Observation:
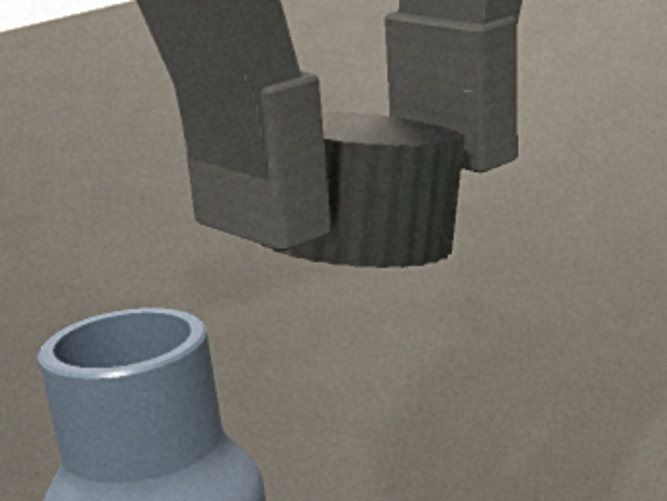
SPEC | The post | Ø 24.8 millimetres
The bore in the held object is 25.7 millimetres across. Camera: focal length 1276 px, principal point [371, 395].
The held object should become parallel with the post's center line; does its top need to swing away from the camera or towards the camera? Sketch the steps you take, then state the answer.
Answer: Leading end at [352, 241]
10 mm back along its center line: [357, 178]
If it were straight, that would be at [346, 180]
The difference has a component of 1.4 px away from the camera
At about 1.92 px/mm, that's 1.4 / 1.92 = 0.7 mm
Its top leans asin(0.7 / 10) = 4° that way, so its leading end points towards the camera
Answer: Towards
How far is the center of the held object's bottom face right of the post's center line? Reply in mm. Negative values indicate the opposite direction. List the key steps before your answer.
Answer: Leading end at [352, 241], post at [122, 339]
Gap along the axis ≈ 5.7 mm
Pushed straight on, it lands at [356, 275]
Its miss has a component of 239.9 px right
Scale that way ≈ 6.56 px/mm
Offset = 239.9 / 6.56 = 36.6 mm
Answer: 36.6
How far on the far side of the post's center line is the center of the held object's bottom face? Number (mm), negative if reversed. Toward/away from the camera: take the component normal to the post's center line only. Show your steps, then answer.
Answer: Leading end at [352, 241], post at [122, 339]
Gap along the axis ≈ 5.7 mm
Pushed straight on, it lands at [356, 275]
Its miss has a component of 30.2 px away from the camera
Scale that way ≈ 2.35 px/mm
Offset = 30.2 / 2.35 = 12.9 mm
Answer: 12.9
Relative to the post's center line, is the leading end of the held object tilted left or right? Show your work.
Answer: Leading end at [352, 241]
10 mm back along its center line: [357, 178]
If it were straight, that would be at [346, 180]
The difference has a component of 12.3 px right
At about 6.47 px/mm, that's 12.3 / 6.47 = 1.9 mm
Its top leans asin(1.9 / 10) = 11° that way, so its leading end points left
Answer: Left
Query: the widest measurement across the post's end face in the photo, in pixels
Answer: 164 px
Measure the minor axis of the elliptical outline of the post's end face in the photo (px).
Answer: 59 px
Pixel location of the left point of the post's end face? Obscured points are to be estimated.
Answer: [41, 350]
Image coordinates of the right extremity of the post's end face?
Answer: [202, 327]
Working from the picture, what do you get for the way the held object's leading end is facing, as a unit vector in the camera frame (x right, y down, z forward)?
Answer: [-0.09, 0.94, 0.34]
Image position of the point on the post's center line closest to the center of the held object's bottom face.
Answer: [115, 303]
